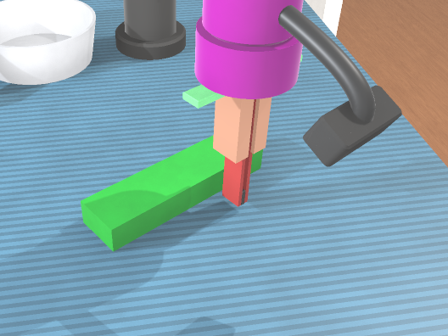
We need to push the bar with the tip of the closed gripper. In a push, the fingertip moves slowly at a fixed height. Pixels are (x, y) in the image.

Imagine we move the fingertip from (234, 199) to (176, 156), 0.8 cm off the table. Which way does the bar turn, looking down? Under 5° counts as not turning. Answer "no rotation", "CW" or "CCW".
CCW
